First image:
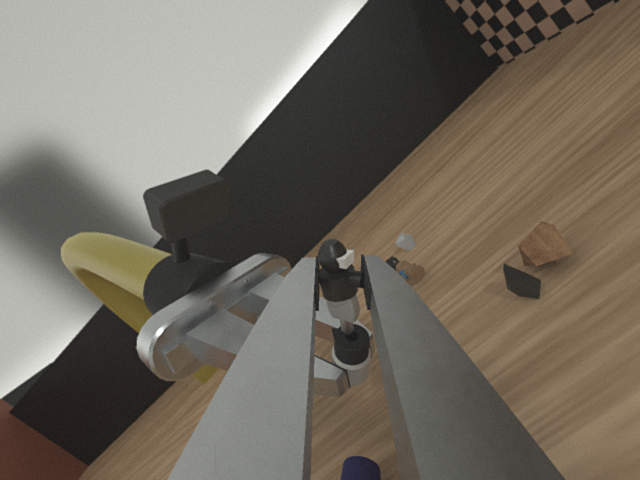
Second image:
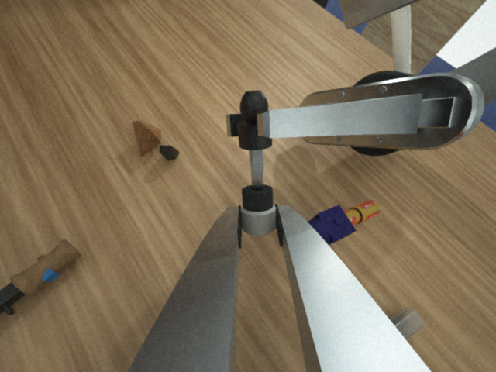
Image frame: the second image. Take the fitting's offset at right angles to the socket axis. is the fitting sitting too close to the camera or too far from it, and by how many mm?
too close to the camera, 1.9 mm
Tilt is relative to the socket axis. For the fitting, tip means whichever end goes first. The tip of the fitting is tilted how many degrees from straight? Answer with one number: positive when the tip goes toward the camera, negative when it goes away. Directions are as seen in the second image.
-11.2°
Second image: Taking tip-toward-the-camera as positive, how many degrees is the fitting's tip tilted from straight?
-11.2 degrees
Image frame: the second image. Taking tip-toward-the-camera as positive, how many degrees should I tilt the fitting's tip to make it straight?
11.2 degrees
